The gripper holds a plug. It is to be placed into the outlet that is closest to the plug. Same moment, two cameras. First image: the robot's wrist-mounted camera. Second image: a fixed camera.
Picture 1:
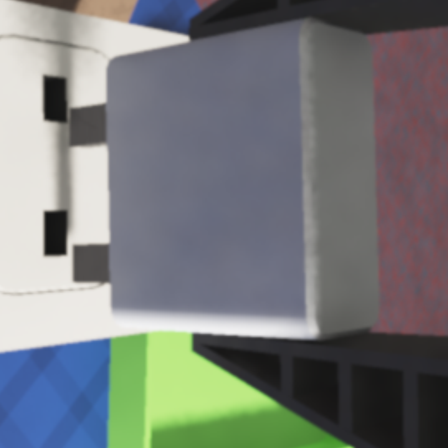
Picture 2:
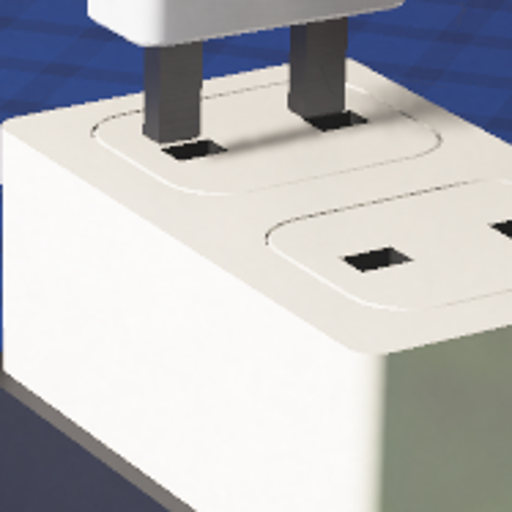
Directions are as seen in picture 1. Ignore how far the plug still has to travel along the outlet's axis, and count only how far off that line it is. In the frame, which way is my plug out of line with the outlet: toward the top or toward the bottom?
bottom

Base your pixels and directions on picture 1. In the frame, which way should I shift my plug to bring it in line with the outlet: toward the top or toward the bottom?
top

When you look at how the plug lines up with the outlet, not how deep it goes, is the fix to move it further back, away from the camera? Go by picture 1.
No
